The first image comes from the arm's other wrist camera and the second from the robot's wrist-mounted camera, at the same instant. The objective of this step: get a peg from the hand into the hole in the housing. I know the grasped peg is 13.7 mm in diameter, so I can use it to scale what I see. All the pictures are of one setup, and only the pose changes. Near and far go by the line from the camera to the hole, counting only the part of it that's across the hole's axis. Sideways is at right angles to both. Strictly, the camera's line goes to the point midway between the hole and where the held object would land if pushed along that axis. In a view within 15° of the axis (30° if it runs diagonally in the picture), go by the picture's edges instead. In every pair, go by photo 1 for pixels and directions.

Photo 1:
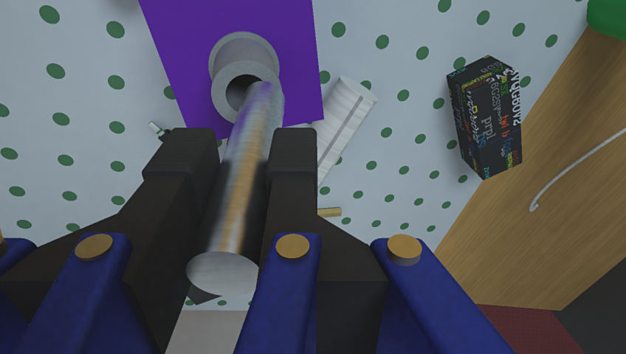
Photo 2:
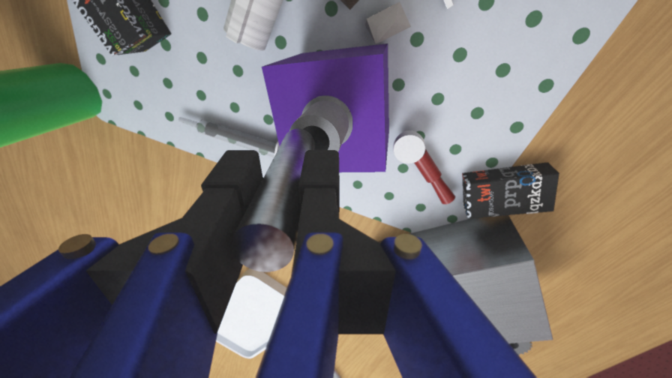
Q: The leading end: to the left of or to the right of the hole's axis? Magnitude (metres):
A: Right, 0.0053 m
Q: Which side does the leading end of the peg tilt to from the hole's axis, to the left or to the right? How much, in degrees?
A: Right, 11°
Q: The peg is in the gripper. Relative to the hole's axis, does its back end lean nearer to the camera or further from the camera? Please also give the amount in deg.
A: Further, 2°
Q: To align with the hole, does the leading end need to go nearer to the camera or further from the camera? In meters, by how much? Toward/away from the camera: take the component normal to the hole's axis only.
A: Nearer, 0.0005 m

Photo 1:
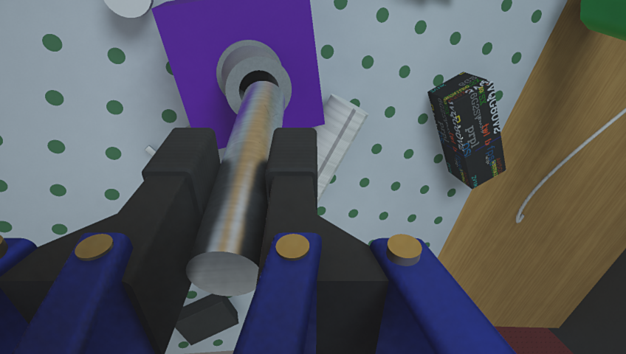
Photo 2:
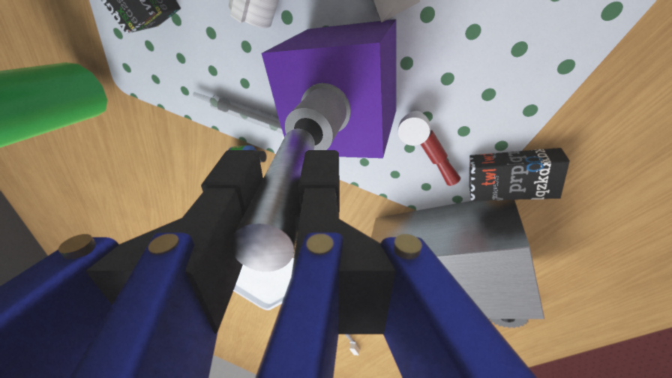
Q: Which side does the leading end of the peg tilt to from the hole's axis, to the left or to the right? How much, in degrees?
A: Right, 19°
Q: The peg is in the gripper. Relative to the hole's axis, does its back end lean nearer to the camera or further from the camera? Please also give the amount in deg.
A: Further, 3°
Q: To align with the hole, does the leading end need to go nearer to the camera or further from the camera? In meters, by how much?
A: Nearer, 0.0003 m
